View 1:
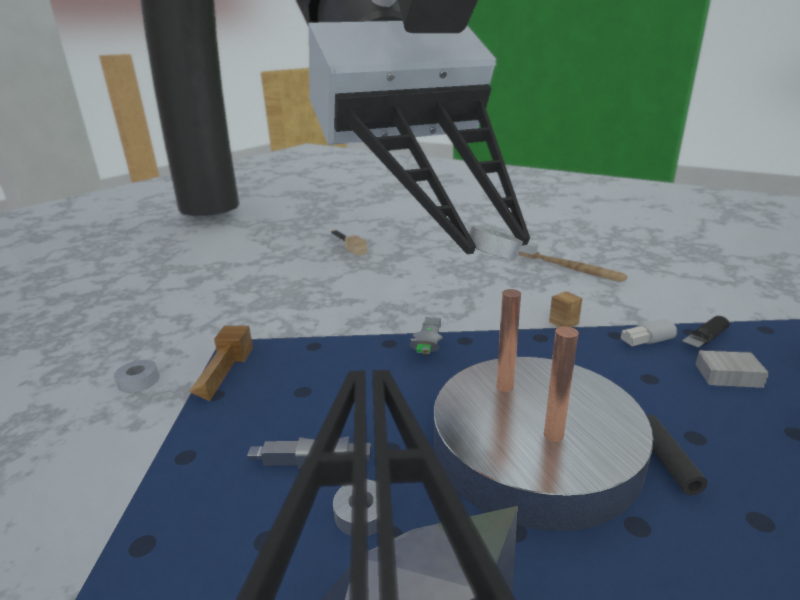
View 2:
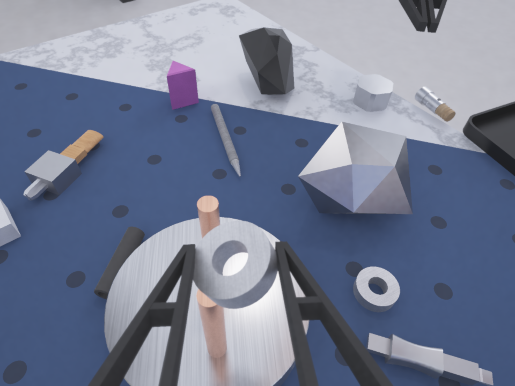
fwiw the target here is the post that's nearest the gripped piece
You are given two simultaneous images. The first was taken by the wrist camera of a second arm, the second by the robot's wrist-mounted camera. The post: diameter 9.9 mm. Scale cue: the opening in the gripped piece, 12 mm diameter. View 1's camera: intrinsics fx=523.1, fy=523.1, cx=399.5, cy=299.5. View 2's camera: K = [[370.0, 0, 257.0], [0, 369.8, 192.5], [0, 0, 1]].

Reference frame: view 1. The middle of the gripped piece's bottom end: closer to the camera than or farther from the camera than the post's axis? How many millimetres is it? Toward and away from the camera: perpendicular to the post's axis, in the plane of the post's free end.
3 mm closer
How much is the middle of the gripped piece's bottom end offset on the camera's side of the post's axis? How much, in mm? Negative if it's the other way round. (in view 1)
+3
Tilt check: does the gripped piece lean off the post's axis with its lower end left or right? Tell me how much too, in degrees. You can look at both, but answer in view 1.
16 degrees left
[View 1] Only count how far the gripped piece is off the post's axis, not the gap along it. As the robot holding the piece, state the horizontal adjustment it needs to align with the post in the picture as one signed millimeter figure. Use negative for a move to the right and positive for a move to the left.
-12 mm
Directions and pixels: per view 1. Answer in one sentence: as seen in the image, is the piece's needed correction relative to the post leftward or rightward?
Its needed correction is rightward.
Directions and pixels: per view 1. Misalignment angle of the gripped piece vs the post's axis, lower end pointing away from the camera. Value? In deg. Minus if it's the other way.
-13
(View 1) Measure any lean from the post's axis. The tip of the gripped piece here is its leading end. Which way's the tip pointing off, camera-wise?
Toward the camera.
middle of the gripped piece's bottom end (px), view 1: [491, 250]
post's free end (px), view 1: [511, 293]
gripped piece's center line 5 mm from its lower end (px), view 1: [494, 241]
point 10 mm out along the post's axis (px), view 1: [512, 275]
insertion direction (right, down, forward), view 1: [0.03, 0.90, 0.44]
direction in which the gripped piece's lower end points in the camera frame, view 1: [-0.28, 0.92, 0.27]
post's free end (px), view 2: [209, 294]
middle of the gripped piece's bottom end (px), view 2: [239, 269]
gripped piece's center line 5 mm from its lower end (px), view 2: [234, 262]
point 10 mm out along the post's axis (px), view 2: [207, 282]
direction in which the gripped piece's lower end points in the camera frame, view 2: [0.31, 0.56, 0.76]
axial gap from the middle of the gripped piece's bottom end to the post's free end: 24 mm
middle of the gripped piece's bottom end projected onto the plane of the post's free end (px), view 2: [240, 301]
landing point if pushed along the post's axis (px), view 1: [489, 294]
